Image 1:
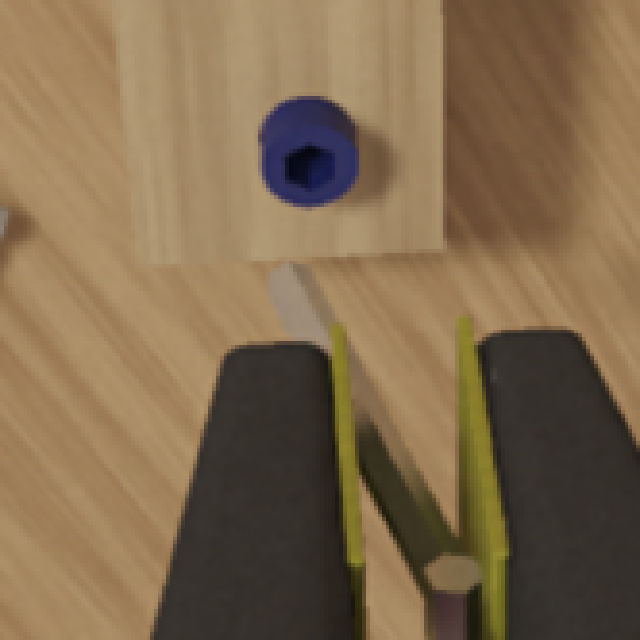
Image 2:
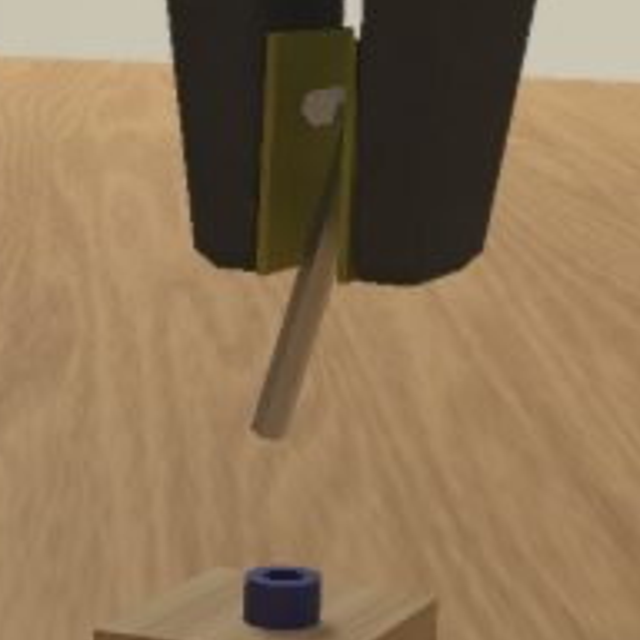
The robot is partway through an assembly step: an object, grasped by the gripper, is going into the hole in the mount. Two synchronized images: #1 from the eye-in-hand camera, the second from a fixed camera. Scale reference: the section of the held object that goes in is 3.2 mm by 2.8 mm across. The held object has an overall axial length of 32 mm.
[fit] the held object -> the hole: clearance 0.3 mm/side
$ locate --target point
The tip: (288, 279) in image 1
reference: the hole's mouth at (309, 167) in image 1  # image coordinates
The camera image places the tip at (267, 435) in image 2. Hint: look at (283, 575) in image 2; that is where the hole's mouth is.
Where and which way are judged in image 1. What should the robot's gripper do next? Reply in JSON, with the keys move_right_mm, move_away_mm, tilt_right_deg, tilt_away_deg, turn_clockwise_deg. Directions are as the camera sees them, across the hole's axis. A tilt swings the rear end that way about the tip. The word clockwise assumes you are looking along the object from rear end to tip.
{"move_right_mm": 1.9, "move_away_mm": -0.6, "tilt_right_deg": -15, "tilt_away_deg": 0, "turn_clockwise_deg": 0}
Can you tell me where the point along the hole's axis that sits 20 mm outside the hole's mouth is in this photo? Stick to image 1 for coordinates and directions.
(322, 346)
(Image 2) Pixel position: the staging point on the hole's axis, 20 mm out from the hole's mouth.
(294, 344)
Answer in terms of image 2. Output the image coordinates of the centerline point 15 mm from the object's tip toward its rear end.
(317, 271)
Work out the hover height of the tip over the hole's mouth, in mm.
12
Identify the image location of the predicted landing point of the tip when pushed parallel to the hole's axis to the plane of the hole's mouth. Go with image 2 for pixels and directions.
(260, 574)
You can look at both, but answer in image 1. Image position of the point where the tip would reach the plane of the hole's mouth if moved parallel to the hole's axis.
(282, 176)
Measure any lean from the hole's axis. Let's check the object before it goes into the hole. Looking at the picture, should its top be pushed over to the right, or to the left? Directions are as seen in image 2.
Left
